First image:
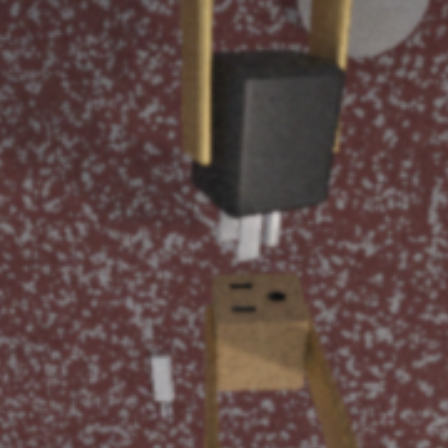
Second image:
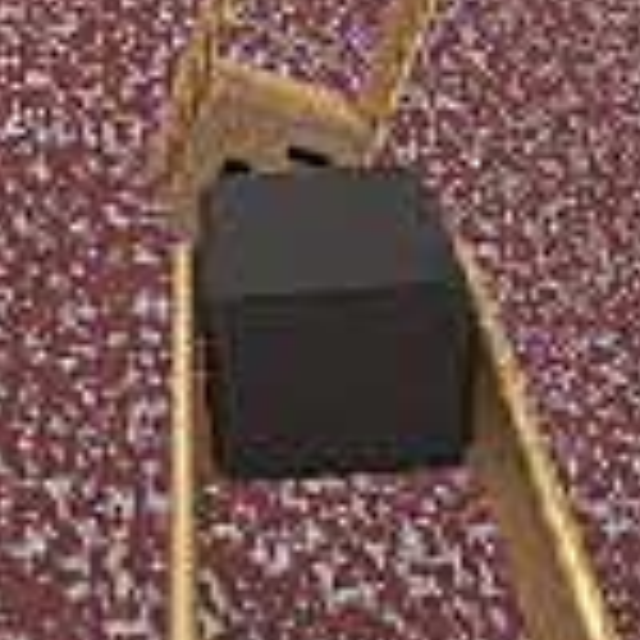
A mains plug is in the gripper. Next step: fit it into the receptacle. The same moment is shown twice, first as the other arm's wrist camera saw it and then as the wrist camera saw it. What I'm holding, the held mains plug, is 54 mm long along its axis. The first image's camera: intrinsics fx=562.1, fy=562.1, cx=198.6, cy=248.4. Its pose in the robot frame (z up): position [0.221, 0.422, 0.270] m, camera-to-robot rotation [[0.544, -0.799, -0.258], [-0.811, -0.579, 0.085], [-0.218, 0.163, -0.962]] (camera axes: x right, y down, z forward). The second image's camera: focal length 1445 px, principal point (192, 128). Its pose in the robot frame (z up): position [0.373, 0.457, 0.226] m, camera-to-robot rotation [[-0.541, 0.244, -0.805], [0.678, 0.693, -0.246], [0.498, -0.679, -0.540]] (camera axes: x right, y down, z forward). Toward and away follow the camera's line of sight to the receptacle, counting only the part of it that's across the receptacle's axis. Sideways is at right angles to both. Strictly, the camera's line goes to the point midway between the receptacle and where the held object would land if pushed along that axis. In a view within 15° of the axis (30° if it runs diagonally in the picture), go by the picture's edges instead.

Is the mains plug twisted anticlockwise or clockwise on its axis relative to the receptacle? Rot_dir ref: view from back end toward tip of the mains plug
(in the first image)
Anticlockwise
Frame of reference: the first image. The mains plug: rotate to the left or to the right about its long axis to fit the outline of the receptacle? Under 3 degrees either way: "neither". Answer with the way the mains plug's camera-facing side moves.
Left
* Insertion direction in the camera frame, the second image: [-0.07, -0.27, 0.96]
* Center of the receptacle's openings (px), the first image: (258, 296)
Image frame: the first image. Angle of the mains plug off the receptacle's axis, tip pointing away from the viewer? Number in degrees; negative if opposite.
-4
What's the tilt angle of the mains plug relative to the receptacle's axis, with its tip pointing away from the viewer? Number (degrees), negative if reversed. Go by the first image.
-4
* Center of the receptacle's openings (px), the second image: (268, 185)
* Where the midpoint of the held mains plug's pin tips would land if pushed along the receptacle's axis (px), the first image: (251, 302)
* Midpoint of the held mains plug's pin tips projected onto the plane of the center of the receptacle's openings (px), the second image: (288, 174)
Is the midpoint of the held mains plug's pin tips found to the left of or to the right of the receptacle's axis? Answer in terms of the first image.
Left
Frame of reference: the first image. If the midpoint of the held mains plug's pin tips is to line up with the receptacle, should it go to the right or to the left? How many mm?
2 mm right
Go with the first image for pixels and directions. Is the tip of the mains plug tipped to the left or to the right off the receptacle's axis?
Left
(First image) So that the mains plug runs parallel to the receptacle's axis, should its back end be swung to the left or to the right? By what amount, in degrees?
3 degrees left
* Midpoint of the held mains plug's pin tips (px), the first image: (252, 246)
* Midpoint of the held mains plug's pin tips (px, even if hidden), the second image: (305, 214)
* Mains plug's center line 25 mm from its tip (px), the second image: (319, 281)
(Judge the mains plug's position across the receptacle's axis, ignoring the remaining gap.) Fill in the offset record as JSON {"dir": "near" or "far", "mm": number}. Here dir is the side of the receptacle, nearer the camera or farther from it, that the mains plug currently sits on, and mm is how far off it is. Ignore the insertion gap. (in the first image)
{"dir": "near", "mm": 3}
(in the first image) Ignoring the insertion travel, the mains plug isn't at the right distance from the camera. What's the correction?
Move it farther from the camera.
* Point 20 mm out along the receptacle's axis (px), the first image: (260, 243)
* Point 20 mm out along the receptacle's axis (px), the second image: (284, 225)
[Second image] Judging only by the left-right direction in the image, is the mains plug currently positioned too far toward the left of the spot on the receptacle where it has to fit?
No
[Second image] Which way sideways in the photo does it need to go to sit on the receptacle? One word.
left
